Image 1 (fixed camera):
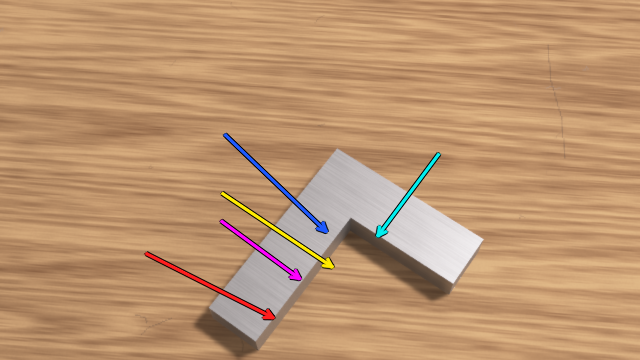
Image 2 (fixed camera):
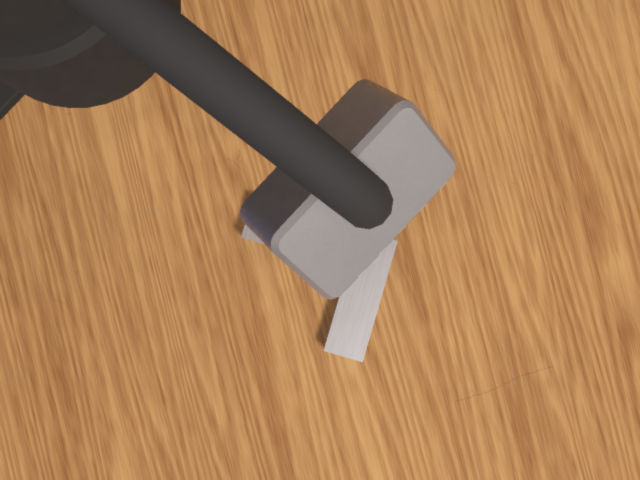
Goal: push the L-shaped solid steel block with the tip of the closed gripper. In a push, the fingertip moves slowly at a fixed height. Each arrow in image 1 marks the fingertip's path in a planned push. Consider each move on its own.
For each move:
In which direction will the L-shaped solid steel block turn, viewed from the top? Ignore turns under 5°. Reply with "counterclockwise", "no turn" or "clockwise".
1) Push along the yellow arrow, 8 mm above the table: counterclockwise
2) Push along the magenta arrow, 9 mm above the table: counterclockwise
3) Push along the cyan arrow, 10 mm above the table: clockwise
